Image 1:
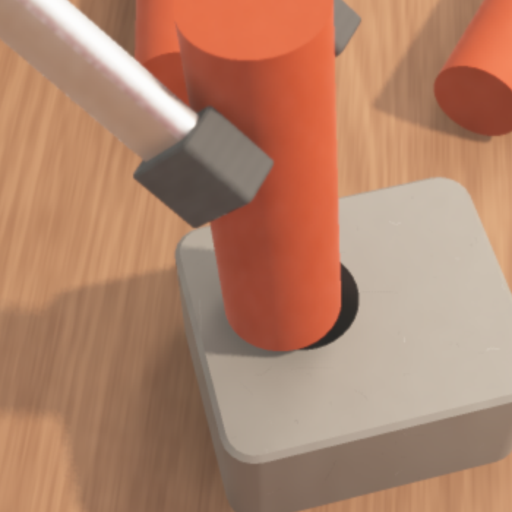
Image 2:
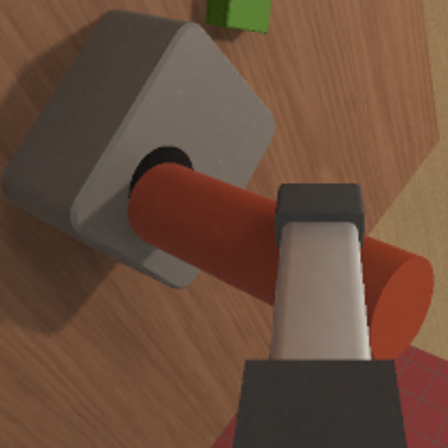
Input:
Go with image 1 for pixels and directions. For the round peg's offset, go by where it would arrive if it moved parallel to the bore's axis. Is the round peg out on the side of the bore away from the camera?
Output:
No
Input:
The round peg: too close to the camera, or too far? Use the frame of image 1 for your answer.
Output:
Too close
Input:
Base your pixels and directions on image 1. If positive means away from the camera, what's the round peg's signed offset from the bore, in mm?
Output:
-2 mm
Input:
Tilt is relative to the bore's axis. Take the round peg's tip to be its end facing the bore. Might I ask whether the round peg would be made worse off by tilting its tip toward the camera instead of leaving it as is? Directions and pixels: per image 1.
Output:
Yes
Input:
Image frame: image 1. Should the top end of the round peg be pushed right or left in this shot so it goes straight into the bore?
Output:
Right.
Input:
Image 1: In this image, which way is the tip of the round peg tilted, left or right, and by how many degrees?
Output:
Right, 3 degrees
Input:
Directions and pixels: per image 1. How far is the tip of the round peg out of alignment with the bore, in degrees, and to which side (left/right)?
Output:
3 degrees, right
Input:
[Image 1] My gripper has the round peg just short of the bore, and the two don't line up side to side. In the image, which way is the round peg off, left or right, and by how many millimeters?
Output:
Left, 4 mm
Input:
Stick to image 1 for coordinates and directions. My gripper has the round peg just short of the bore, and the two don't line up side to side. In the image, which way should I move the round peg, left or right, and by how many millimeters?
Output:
Right, 4 mm
